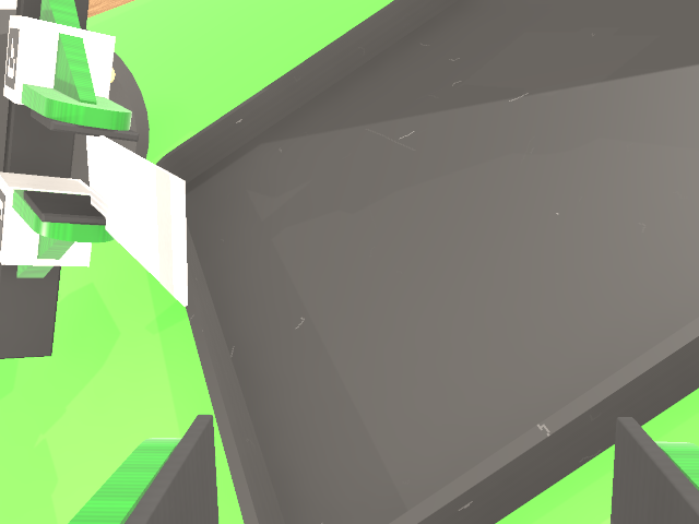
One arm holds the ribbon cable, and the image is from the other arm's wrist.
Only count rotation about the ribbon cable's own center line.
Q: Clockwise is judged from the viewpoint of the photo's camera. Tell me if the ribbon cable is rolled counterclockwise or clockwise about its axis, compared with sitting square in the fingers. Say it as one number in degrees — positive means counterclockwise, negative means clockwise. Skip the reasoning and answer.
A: 10
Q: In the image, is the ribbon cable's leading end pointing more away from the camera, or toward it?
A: toward
